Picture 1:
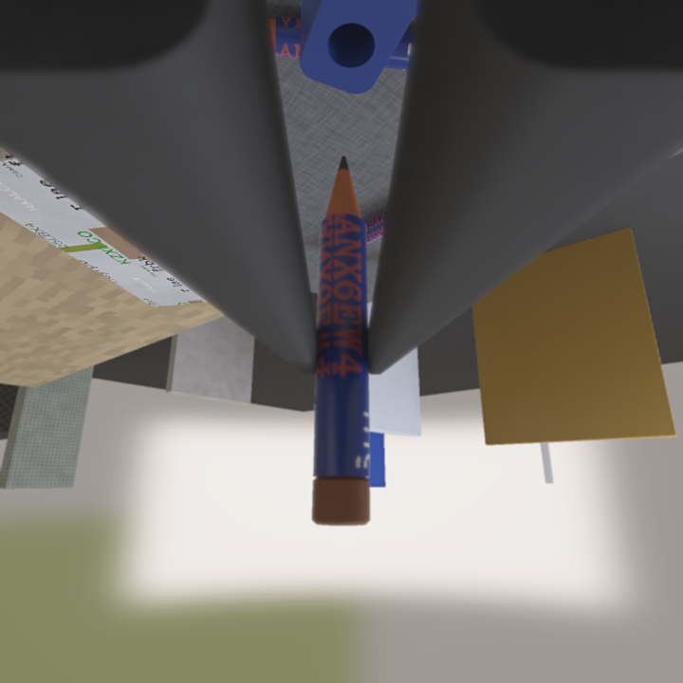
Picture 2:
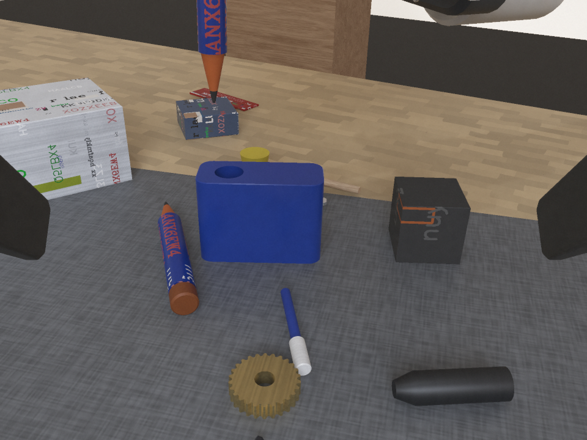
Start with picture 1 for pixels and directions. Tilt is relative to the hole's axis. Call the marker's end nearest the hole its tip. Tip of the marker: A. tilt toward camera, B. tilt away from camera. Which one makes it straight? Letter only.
A

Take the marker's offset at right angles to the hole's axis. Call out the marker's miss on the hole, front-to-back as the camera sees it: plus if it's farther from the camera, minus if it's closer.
+5.9 mm

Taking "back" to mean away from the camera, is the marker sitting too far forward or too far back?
too far back

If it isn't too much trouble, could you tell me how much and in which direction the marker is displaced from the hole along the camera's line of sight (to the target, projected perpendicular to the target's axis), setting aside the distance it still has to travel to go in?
5.9 mm away from the camera

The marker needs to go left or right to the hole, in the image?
Right
